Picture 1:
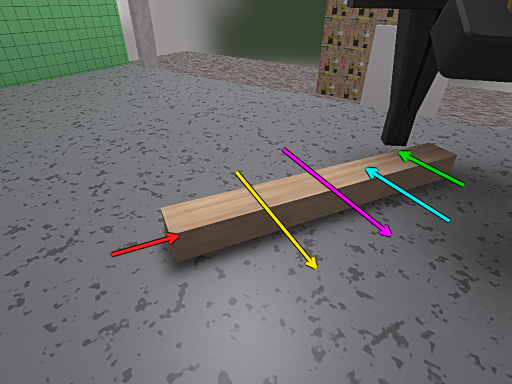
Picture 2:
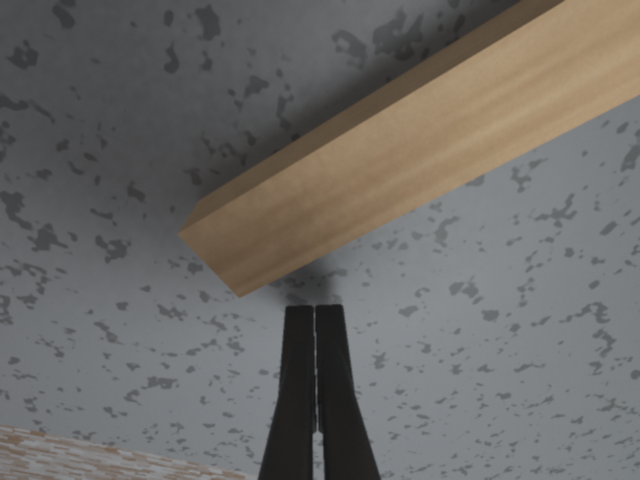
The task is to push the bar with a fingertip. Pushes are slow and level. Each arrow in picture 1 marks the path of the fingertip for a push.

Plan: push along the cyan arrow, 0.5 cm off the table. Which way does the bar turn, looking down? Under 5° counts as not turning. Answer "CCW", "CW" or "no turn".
CCW
